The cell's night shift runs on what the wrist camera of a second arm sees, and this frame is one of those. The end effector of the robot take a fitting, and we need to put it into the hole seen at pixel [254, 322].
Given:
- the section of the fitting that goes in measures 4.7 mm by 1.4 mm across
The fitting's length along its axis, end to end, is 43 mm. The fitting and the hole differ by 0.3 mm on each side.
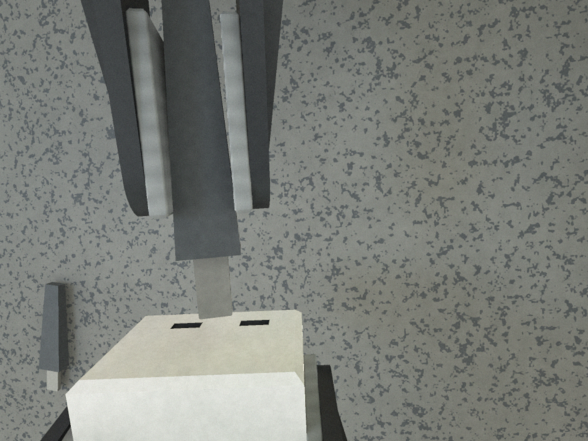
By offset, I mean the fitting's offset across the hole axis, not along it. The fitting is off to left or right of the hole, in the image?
Left
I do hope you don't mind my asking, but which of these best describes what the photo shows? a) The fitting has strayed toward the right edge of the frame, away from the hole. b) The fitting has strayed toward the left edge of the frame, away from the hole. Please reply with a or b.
b
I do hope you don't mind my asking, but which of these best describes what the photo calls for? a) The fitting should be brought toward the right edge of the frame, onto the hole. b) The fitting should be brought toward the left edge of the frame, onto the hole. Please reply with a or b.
a
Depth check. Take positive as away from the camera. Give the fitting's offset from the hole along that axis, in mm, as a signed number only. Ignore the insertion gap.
-10.2
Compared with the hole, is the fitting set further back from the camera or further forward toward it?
Further forward
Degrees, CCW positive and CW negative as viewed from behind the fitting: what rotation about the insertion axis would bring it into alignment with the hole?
-10°
